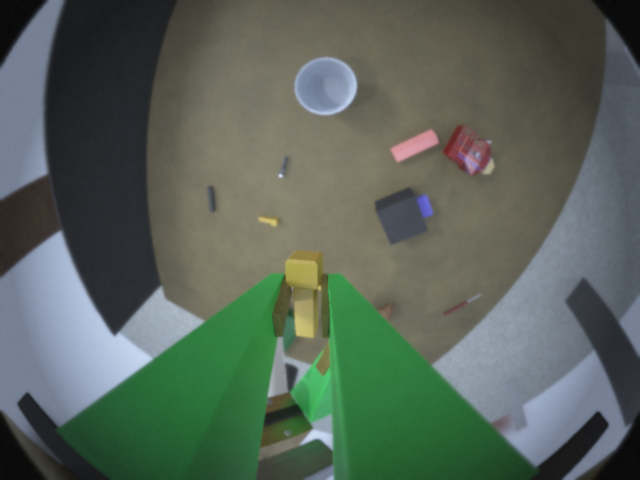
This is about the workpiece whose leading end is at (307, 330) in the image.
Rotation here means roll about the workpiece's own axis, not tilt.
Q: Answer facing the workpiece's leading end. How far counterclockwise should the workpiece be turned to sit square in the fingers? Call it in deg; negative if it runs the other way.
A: -11
